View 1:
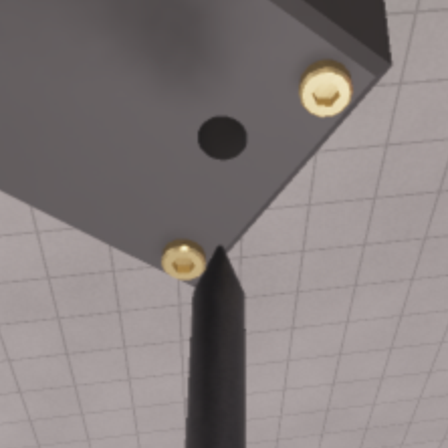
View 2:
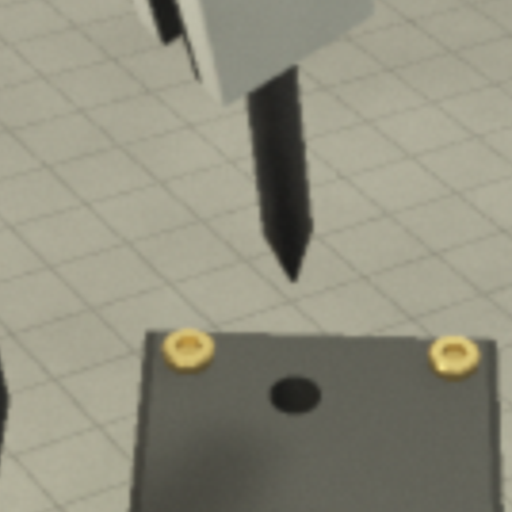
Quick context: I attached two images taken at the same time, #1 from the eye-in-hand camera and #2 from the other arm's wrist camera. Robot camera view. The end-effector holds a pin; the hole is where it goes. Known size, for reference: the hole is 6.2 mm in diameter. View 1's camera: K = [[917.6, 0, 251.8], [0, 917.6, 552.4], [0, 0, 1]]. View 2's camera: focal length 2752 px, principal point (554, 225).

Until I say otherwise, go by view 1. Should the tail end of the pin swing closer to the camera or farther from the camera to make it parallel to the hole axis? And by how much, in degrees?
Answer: Farther, 6°
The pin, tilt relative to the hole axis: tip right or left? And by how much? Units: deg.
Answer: 0°
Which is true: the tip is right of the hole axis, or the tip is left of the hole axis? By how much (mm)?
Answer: 0 mm
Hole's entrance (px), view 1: (222, 138)
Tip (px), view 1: (220, 248)
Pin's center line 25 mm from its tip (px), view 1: (216, 412)
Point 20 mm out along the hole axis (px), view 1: (219, 256)
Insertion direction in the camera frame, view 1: [0.00, -0.87, 0.48]
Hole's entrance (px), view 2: (295, 395)
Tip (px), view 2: (293, 280)
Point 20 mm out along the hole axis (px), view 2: (297, 274)
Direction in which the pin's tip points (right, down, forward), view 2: [0.00, 0.68, 0.73]
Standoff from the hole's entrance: 19 mm
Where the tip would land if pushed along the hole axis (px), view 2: (290, 396)
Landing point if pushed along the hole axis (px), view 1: (222, 134)
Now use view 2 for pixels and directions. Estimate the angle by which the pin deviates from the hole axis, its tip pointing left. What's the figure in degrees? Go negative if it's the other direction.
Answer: -5
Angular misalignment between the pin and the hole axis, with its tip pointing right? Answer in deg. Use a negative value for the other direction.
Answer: 5
